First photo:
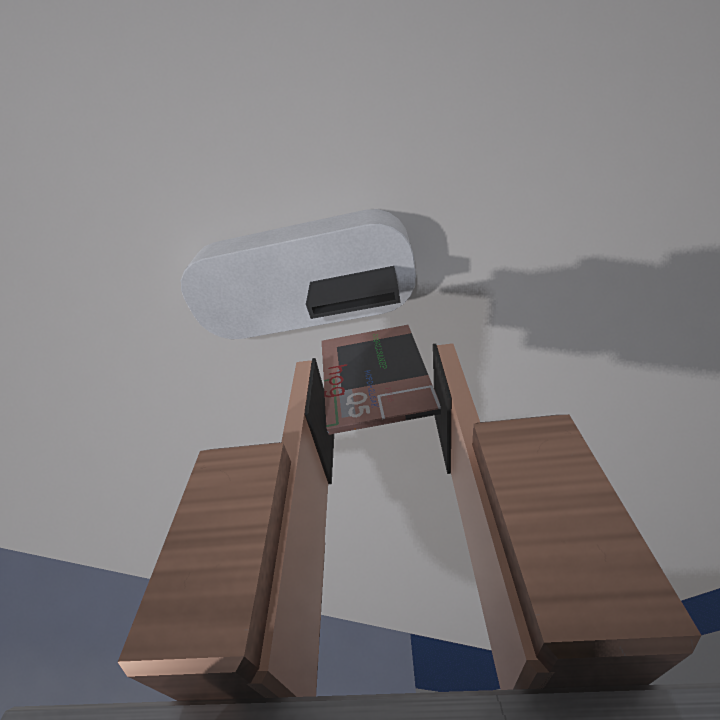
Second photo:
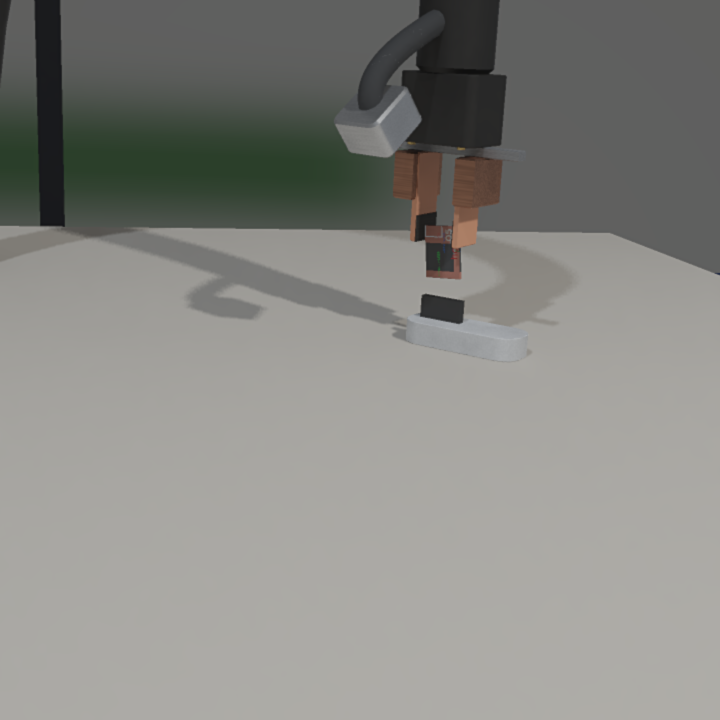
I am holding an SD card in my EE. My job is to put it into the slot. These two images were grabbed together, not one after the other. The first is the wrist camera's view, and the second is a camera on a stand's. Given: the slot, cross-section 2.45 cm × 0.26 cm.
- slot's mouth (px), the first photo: (353, 303)
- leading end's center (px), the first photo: (365, 335)
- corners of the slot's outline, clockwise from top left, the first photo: (311, 307), (394, 292), (395, 299), (313, 314)
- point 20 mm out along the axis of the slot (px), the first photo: (352, 344)
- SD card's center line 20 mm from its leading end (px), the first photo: (376, 383)
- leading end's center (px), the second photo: (443, 278)
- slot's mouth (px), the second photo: (442, 297)
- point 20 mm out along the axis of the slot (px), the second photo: (445, 265)
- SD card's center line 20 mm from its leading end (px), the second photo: (442, 245)
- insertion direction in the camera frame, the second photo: [-0.05, 0.96, 0.27]
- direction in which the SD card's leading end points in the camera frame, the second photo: [0.04, 0.97, 0.22]
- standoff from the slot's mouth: 11.1 mm
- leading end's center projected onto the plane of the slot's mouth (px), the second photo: (442, 296)
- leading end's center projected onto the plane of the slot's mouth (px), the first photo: (364, 313)

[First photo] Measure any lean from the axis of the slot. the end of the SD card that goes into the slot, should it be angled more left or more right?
right

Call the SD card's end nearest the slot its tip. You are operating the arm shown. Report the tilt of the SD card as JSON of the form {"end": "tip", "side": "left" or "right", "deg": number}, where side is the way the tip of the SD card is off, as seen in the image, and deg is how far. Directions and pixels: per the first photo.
{"end": "tip", "side": "left", "deg": 6}

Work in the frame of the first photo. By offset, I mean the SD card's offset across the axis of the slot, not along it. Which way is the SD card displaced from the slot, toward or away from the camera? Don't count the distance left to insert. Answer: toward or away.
away

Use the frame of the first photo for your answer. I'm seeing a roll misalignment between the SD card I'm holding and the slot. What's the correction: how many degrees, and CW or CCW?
3° CCW

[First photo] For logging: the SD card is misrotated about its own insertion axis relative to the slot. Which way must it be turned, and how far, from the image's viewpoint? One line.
counterclockwise 3 degrees

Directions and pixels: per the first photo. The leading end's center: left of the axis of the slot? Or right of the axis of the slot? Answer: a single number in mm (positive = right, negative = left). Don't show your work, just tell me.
3.3

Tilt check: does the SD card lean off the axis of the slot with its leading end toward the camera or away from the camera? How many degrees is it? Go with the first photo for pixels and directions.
1° away

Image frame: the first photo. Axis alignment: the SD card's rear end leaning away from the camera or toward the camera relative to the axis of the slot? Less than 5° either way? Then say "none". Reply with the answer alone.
none

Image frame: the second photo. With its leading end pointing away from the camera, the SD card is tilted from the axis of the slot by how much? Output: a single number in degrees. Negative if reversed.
-3

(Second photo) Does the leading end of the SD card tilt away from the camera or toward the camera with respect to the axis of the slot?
toward
